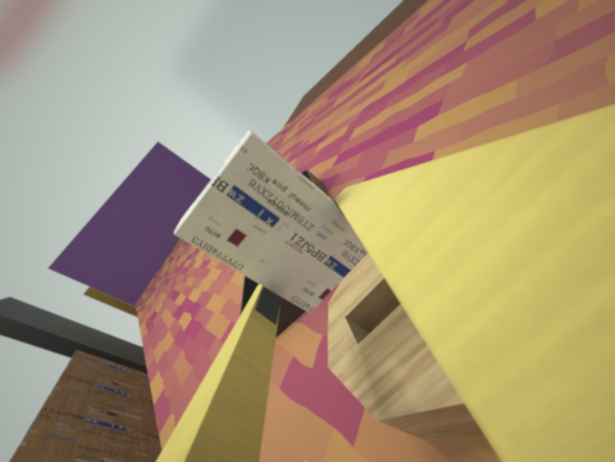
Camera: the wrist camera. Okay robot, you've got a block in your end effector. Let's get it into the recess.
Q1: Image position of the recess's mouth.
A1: (384, 297)

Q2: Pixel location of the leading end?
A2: (338, 270)

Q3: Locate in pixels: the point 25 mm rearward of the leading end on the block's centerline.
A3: (301, 243)

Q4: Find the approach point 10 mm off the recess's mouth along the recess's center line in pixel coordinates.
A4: (372, 289)

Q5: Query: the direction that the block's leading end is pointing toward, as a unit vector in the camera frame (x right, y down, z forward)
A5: [0.73, 0.54, 0.41]

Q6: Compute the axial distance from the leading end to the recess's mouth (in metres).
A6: 0.035

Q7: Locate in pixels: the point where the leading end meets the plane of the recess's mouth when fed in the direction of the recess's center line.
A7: (382, 301)

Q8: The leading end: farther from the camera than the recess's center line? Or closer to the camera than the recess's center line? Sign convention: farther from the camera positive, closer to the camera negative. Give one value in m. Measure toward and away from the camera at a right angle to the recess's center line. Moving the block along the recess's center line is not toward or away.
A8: -0.001

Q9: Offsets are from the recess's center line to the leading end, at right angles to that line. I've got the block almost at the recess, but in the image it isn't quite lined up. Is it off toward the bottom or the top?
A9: bottom
